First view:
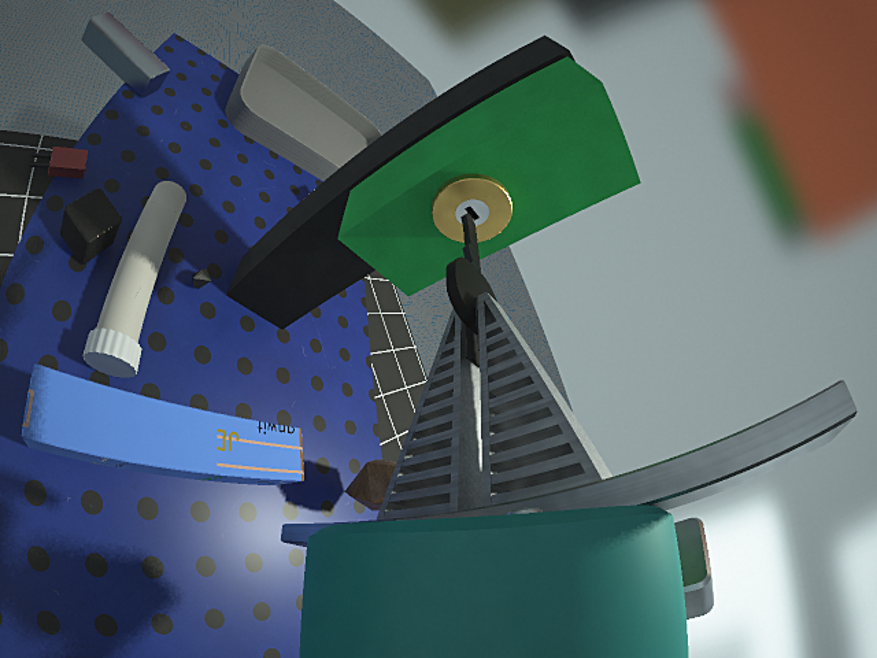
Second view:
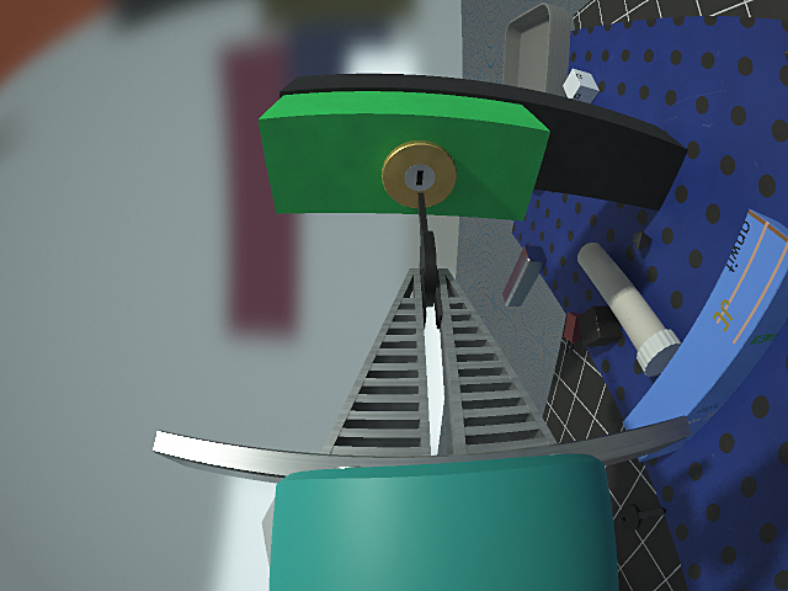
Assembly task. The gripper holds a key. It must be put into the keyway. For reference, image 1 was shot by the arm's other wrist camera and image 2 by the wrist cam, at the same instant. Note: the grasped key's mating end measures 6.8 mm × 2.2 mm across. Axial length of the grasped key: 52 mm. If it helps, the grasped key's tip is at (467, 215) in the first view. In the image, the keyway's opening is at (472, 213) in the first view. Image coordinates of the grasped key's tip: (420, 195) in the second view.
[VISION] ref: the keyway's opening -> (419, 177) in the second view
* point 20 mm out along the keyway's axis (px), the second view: (423, 204)

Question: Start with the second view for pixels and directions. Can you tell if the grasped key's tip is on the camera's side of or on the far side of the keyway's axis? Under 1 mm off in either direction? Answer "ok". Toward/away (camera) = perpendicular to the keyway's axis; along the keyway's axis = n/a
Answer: far side

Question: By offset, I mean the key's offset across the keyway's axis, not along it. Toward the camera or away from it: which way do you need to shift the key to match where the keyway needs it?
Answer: Toward
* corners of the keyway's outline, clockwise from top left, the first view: (464, 208), (470, 205), (479, 217), (474, 220)
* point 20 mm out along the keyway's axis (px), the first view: (477, 247)
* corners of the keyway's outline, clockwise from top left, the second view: (417, 170), (423, 170), (422, 185), (416, 185)
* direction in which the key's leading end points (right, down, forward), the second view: [0.00, -0.78, 0.62]

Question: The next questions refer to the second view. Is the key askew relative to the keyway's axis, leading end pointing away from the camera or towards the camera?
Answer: towards
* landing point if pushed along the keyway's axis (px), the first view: (465, 205)
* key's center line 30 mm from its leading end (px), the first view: (472, 272)
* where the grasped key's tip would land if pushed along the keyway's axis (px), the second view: (419, 187)
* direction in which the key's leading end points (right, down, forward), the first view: [0.00, -0.78, 0.62]
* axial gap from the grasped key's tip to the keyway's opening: 7 mm
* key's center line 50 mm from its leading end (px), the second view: (429, 292)
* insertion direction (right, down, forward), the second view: [0.00, -0.75, 0.66]

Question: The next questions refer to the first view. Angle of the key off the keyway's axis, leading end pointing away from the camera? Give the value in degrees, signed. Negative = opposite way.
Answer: 3
